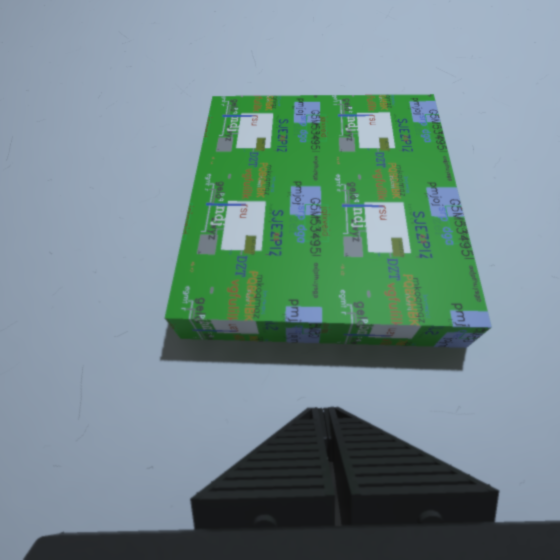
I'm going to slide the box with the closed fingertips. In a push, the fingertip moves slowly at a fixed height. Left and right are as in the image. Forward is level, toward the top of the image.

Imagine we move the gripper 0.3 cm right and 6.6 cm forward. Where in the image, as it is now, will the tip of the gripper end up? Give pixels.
(321, 258)

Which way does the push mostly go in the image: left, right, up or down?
up

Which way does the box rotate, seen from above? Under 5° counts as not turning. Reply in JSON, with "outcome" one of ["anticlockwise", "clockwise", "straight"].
{"outcome": "straight"}
